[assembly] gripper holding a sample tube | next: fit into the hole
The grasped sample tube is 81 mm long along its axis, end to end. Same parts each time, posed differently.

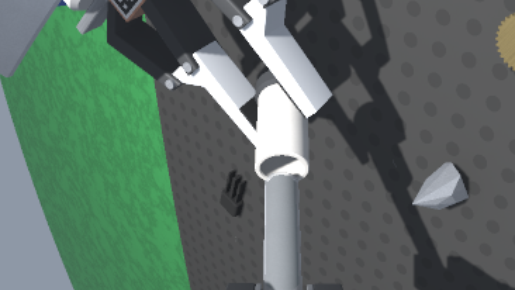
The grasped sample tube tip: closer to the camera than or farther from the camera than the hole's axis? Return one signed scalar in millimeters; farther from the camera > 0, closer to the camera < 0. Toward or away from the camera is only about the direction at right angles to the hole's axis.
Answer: 4
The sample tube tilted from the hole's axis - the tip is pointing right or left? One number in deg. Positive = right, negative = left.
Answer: -1
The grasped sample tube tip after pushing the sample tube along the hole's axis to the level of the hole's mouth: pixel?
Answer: [281, 175]
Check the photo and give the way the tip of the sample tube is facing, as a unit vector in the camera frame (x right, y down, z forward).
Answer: [0.00, -0.83, 0.56]

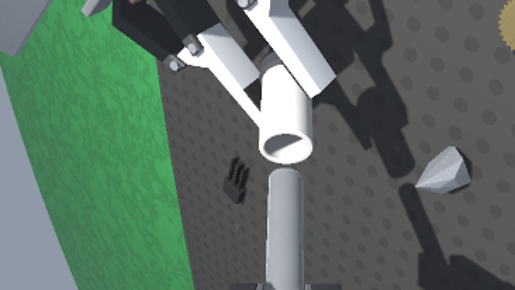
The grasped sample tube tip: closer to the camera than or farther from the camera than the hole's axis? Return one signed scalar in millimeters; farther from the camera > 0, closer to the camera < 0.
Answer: 5
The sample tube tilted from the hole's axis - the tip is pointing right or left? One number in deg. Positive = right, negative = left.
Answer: 0
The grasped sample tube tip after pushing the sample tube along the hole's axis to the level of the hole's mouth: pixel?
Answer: [286, 156]
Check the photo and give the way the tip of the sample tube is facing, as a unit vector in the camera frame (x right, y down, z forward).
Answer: [0.02, -0.86, 0.52]

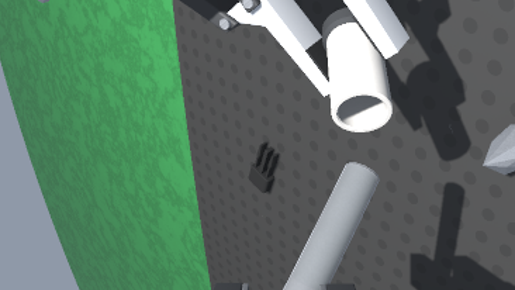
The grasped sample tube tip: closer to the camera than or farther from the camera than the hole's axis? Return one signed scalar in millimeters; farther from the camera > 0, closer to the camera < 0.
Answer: 17
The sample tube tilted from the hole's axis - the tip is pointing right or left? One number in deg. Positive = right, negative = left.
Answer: 29
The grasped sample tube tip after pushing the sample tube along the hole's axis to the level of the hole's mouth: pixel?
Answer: [360, 144]
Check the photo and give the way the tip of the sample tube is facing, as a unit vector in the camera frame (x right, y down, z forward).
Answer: [0.45, -0.87, 0.18]

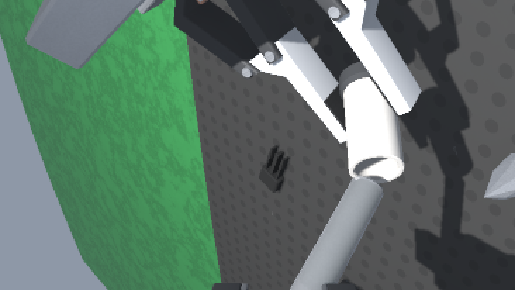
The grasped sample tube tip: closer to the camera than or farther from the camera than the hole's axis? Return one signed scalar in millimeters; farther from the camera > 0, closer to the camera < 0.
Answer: 3
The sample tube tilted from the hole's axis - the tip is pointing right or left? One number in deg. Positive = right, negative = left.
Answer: 28
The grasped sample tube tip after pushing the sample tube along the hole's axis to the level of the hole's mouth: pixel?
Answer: [367, 175]
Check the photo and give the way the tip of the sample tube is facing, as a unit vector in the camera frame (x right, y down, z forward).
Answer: [0.49, -0.79, 0.38]

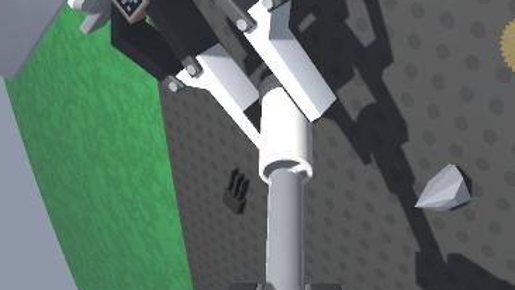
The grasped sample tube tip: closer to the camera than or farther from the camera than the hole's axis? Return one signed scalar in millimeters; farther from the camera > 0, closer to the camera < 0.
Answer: 0
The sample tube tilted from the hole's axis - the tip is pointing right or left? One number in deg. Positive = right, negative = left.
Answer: 0
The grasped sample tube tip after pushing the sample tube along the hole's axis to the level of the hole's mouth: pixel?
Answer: [285, 173]
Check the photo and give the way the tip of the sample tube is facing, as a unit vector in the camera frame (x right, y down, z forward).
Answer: [0.02, -0.86, 0.52]

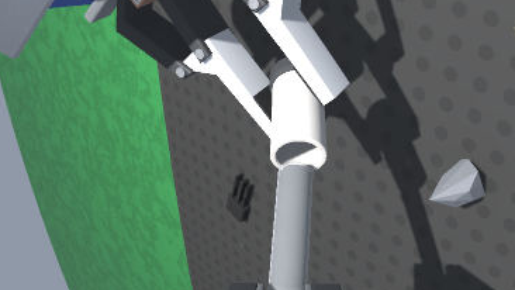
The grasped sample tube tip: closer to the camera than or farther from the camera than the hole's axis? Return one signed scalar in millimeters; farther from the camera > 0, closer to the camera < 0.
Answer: 6
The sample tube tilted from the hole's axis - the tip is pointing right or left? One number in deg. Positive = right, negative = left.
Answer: 4
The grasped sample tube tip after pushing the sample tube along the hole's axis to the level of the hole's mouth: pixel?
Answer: [295, 166]
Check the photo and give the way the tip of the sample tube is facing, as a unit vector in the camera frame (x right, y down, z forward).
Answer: [0.07, -0.90, 0.43]

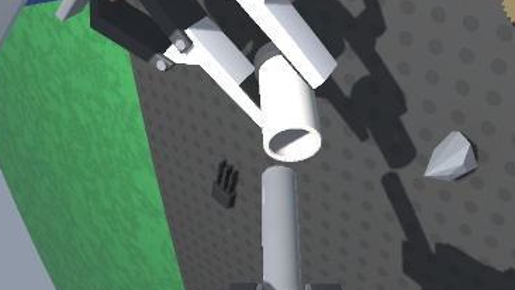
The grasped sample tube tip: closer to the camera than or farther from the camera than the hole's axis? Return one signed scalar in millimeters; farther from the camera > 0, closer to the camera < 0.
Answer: 16
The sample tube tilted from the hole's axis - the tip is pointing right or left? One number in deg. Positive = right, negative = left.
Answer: 3
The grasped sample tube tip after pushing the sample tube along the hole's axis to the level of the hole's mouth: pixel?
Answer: [279, 172]
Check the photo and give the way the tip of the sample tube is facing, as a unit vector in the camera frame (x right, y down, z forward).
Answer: [-0.02, -0.87, 0.49]

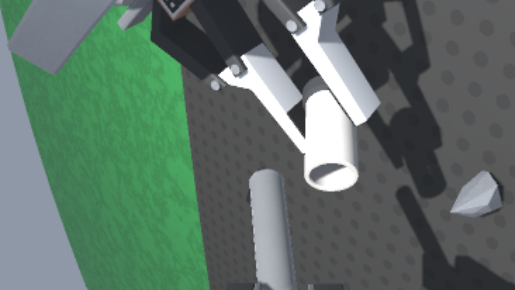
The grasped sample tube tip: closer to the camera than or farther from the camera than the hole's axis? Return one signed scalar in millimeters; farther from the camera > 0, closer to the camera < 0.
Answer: 0
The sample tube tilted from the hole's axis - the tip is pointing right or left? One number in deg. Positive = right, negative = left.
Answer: -8
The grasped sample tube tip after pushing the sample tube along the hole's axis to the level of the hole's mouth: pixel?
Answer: [266, 175]
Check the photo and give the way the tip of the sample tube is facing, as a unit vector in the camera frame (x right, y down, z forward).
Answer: [-0.09, -0.84, 0.53]
